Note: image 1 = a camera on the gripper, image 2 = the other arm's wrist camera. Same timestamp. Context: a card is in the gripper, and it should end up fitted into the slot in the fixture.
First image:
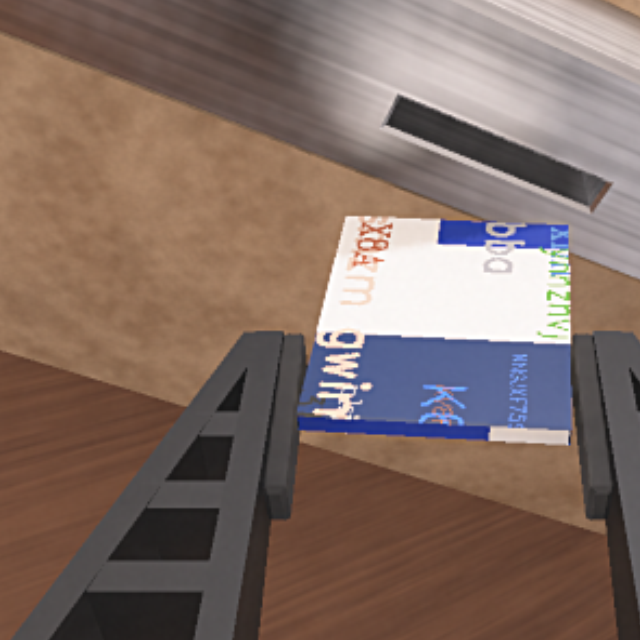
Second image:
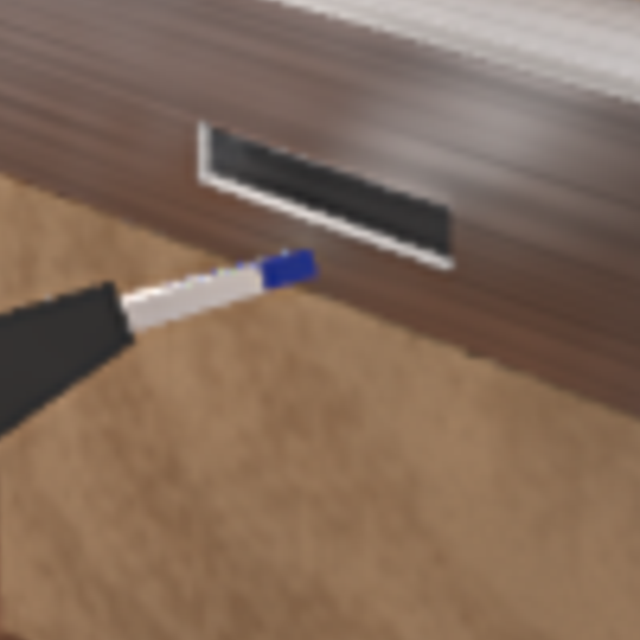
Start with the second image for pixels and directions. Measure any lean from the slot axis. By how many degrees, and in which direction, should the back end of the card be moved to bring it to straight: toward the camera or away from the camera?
5°, toward the camera
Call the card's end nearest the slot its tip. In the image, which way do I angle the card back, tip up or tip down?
Tip up
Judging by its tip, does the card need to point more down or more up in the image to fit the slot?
up
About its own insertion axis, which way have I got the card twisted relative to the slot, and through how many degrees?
Counterclockwise, through 26 degrees.
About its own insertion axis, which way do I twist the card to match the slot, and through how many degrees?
Clockwise, through 26 degrees.
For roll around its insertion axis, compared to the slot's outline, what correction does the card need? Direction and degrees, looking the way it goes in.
Clockwise 26°
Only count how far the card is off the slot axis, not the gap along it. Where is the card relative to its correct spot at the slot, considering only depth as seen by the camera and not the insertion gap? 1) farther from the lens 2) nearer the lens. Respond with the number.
1
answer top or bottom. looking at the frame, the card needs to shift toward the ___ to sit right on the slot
top
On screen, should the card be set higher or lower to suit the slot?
higher
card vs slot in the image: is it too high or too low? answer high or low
low
